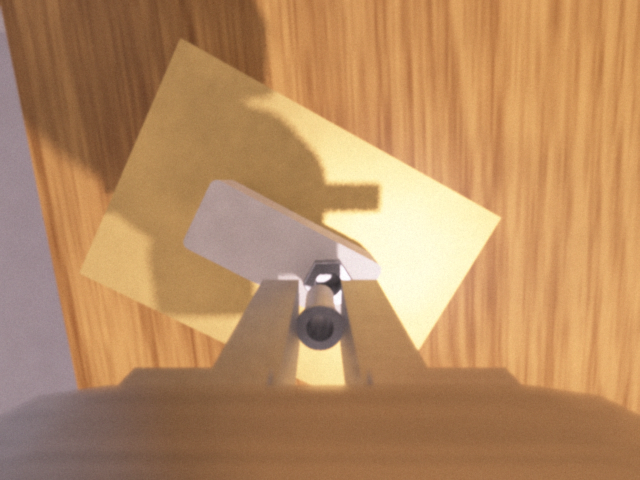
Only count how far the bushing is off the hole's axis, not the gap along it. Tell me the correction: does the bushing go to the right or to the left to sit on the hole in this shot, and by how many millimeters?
To the right, 3.6 millimeters
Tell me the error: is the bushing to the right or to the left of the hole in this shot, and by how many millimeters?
To the left, 3.6 millimeters
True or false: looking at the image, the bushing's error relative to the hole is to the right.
False
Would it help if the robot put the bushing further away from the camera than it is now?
Yes
